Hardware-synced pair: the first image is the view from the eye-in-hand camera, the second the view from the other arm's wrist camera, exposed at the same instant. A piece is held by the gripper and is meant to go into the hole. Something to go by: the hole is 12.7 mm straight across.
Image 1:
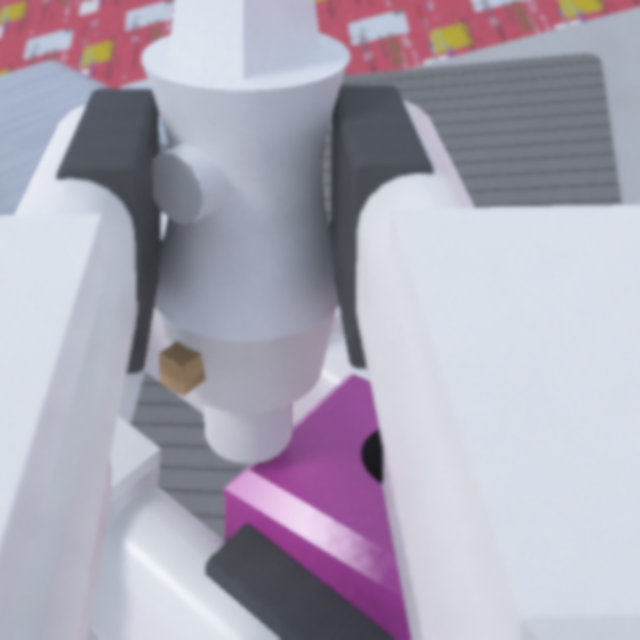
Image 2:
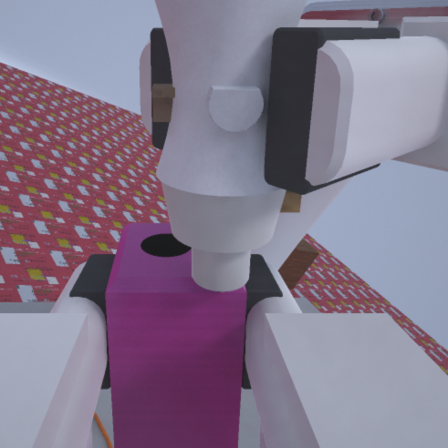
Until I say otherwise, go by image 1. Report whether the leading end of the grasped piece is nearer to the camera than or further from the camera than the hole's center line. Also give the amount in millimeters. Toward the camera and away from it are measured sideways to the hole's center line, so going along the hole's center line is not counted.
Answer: 1 mm further

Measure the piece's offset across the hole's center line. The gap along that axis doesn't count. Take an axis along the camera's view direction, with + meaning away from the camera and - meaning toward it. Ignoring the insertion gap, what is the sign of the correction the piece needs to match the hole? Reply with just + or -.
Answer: -

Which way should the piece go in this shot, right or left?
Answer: It should go right.

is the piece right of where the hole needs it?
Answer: no

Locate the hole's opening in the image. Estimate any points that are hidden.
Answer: [408, 457]

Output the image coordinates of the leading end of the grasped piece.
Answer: [248, 432]

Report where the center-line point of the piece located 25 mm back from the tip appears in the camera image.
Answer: [247, 263]

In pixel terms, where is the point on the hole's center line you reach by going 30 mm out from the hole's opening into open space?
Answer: [414, 250]

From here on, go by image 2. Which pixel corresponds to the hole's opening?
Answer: [166, 244]

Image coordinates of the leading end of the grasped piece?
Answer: [219, 276]

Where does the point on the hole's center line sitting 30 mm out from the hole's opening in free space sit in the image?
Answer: [165, 124]

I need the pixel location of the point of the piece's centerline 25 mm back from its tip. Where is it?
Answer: [224, 159]

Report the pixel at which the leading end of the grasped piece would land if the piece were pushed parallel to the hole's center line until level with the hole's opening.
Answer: [219, 284]

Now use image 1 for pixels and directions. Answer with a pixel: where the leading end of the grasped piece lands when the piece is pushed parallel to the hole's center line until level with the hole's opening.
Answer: [249, 445]
